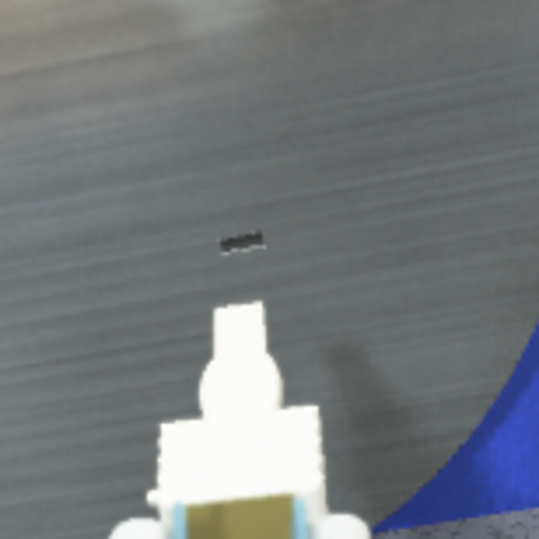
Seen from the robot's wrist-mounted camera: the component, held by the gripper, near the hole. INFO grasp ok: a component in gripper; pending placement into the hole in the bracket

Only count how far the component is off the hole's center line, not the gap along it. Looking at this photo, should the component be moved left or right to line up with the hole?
It should be moved right.
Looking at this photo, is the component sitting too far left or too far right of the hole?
It's sitting too far left.
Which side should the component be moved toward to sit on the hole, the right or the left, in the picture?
right
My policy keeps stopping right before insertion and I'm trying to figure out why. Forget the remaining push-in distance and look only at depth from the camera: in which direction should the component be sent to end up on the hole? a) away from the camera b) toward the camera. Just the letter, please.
a
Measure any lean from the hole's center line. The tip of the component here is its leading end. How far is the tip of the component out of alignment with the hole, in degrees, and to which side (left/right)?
1.8 degrees, right
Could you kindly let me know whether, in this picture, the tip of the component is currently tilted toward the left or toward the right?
The tip is tilted toward the right.
